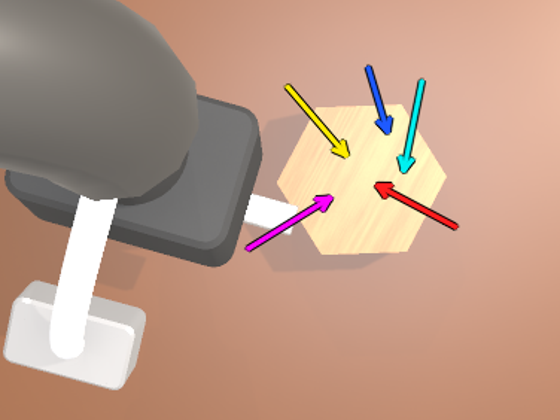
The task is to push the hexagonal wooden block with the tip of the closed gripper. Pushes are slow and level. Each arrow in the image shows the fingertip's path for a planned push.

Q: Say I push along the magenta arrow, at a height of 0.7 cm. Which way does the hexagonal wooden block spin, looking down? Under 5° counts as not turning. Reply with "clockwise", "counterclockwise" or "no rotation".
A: no rotation
